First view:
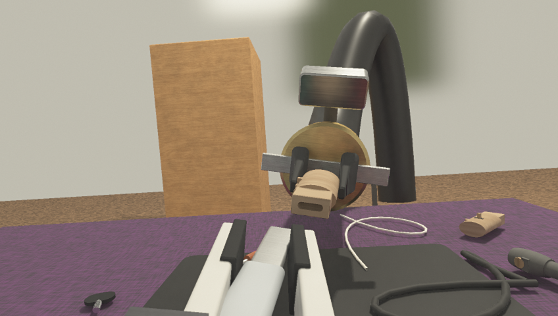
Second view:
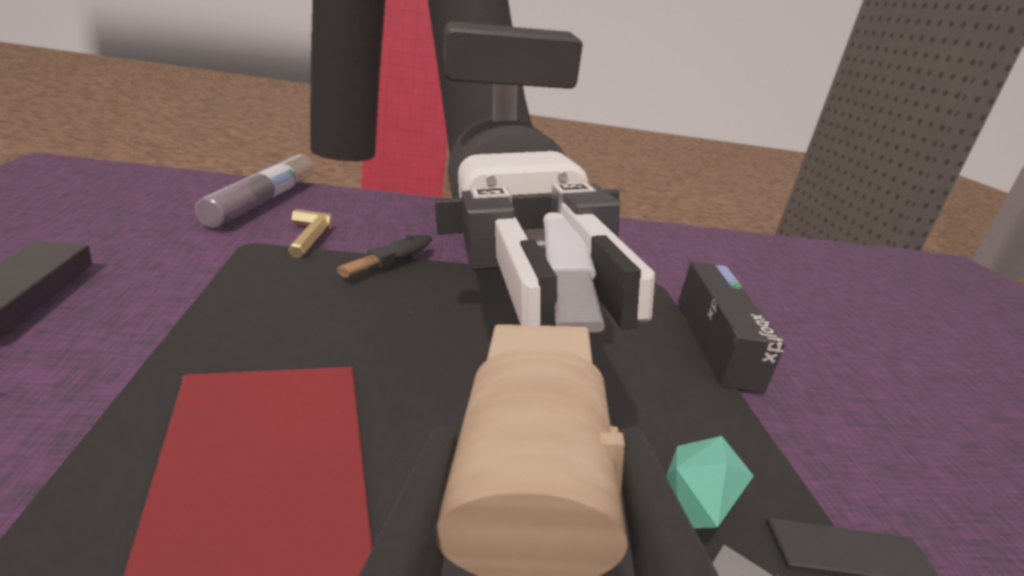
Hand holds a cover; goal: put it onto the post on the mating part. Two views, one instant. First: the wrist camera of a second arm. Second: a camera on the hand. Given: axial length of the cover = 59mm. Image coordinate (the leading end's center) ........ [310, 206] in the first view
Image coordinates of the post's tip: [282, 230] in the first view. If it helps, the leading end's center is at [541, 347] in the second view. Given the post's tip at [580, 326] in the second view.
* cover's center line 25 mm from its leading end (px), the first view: [315, 194]
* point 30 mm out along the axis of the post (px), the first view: [290, 211]
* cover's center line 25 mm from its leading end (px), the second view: [537, 406]
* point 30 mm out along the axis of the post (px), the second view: [589, 384]
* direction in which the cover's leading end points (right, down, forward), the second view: [0.07, -0.36, 0.93]
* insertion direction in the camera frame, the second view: [0.03, -0.37, 0.93]
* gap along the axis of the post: 24.2 mm
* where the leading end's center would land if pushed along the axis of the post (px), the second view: [540, 305]
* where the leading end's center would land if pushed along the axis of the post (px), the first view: [305, 221]

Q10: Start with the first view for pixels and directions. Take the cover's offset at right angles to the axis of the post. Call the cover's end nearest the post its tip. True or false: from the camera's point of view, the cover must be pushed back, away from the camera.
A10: True

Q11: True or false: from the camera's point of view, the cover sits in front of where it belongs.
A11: True

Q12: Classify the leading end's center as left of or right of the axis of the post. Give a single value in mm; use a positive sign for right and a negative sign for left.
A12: 9.1

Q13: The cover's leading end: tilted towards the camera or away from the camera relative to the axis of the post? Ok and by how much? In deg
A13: 2° away

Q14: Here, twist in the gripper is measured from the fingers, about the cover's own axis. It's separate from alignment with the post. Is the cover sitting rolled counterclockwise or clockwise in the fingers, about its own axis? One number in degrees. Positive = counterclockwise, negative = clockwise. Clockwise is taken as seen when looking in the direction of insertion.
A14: -1

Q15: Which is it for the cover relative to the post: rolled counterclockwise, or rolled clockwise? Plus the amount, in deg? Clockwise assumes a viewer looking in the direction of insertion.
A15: 1° clockwise

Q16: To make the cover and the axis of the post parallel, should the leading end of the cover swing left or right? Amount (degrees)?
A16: 2° right

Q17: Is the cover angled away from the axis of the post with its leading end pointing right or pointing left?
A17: left

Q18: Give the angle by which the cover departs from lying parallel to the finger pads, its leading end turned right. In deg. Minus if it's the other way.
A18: -2

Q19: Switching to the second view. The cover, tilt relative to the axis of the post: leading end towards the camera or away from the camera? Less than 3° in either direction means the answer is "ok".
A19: ok
